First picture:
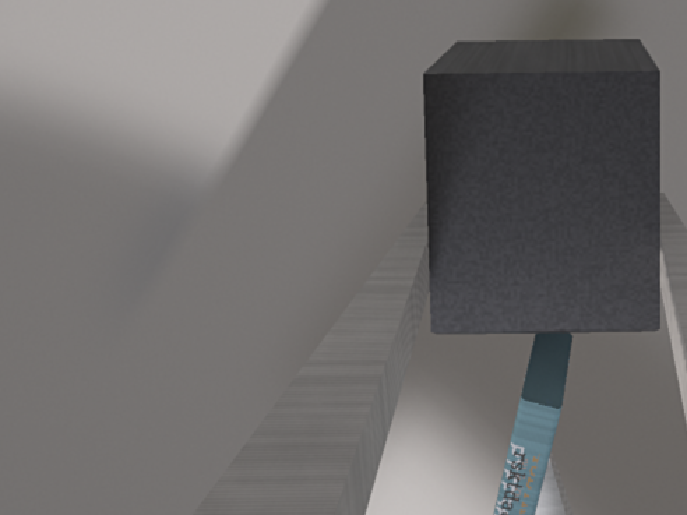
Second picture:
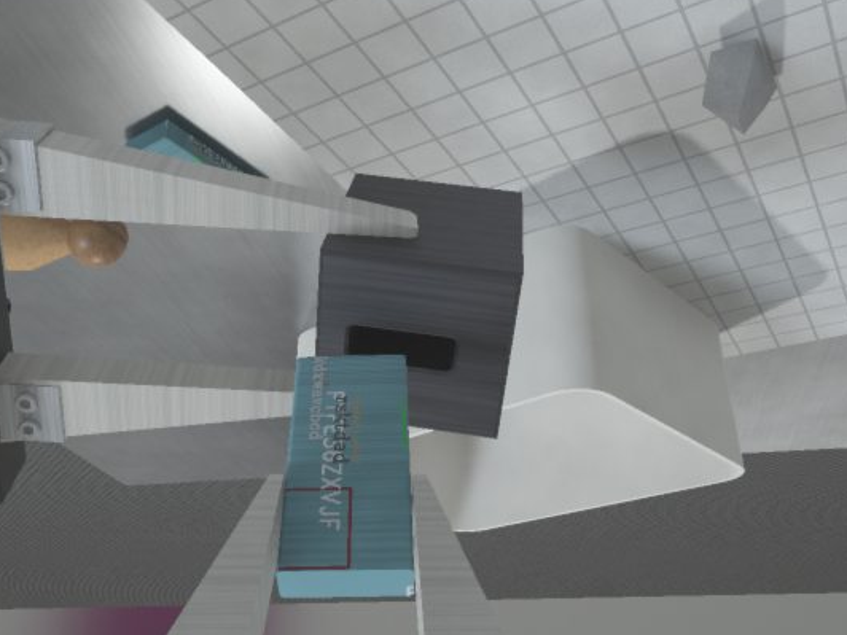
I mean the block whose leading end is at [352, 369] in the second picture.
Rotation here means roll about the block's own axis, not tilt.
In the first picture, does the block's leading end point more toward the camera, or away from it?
Toward
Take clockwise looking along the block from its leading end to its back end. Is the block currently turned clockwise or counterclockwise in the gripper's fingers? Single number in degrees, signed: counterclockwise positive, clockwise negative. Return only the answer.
-2
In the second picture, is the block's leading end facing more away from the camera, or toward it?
Away
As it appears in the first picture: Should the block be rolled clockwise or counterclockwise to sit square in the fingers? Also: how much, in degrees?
Counterclockwise, 2°
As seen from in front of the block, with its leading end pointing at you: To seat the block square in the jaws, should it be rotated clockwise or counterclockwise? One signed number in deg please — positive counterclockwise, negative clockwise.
2
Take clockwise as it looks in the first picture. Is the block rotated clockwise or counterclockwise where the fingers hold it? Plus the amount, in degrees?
Clockwise, 2°
